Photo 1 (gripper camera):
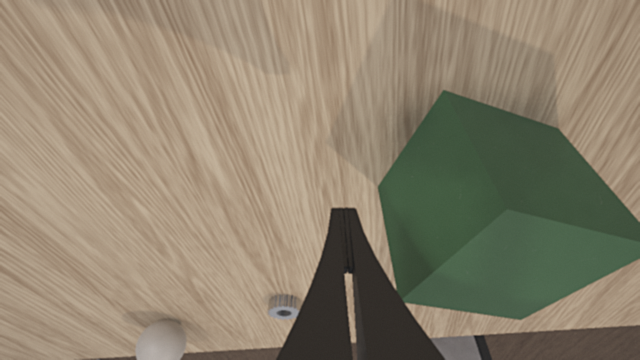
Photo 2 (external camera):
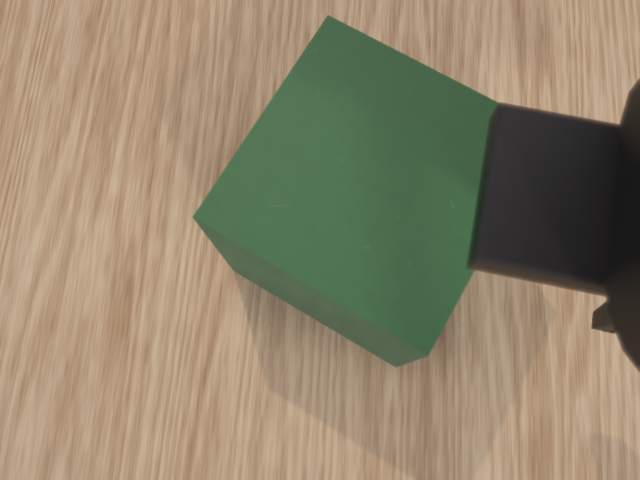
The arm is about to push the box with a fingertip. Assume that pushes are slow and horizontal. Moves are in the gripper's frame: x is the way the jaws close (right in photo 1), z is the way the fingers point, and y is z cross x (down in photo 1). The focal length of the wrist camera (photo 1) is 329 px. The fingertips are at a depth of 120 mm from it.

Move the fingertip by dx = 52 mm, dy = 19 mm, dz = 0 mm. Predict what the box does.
It slides along with almost no turn.

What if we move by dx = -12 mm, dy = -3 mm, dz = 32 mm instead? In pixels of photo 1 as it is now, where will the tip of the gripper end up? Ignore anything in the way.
(310, 148)

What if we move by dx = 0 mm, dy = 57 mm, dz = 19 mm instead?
(334, 251)
